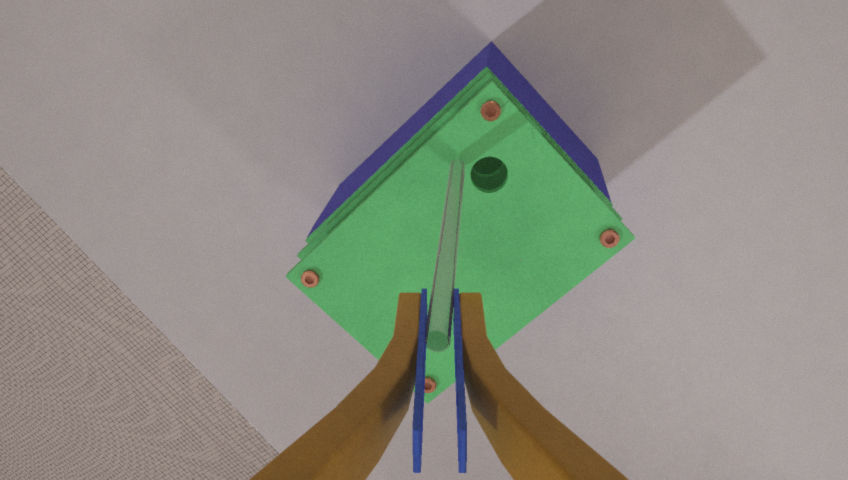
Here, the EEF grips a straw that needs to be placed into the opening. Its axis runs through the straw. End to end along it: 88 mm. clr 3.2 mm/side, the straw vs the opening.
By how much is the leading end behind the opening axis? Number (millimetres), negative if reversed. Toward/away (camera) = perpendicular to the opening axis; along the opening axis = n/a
-4
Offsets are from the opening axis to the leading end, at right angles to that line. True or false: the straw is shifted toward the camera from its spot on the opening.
True
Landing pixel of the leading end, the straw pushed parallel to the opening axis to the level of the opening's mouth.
(457, 163)
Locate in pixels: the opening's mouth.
(489, 174)
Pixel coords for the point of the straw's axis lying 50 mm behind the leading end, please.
(448, 242)
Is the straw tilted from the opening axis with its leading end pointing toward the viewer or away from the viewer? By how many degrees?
Toward, 3 degrees
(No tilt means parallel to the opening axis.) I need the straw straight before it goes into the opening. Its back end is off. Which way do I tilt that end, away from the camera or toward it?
Toward the camera.
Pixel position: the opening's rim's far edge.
(490, 192)
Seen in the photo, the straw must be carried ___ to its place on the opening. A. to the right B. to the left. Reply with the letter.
A
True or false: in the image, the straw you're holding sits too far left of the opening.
True
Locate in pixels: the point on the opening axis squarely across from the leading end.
(489, 177)
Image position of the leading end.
(457, 166)
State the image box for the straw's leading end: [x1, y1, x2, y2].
[449, 158, 465, 173]
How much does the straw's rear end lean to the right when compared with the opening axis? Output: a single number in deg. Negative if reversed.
-3
